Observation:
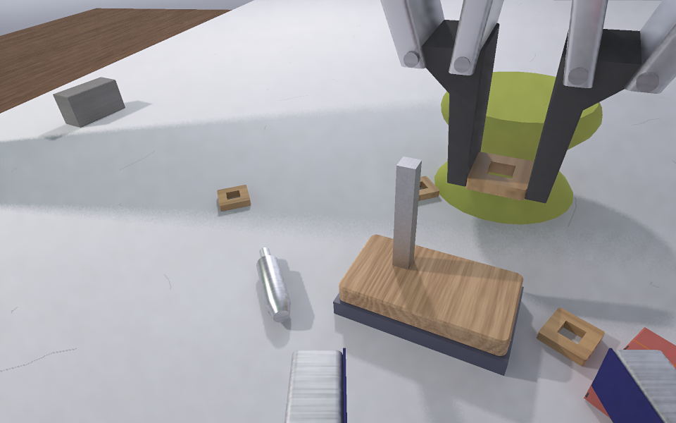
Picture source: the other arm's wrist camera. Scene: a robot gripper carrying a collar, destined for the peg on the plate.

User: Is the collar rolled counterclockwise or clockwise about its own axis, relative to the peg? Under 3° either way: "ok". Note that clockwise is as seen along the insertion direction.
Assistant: ok

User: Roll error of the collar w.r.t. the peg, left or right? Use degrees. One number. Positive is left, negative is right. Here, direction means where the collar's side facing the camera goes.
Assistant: 0

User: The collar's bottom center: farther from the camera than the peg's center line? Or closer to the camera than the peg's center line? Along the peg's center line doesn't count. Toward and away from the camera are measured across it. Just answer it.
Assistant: Closer

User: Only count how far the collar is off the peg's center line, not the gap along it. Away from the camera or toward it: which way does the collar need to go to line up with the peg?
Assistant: away

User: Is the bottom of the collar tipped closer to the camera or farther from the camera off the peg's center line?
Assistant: Farther

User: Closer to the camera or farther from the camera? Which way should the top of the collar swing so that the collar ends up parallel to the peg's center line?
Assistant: Farther

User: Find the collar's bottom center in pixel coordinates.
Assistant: (498, 180)

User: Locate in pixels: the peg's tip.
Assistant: (409, 162)

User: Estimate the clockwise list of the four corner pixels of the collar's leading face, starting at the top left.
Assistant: (477, 162), (531, 172), (523, 201), (465, 189)

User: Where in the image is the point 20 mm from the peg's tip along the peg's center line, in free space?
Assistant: (412, 114)

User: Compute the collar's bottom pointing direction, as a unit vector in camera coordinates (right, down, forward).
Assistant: [0.06, 0.79, 0.62]

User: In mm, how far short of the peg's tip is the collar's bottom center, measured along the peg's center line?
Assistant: 0.5 mm

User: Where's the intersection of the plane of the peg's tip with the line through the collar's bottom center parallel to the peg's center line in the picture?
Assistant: (498, 181)

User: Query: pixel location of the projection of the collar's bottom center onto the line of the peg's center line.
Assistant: (409, 161)
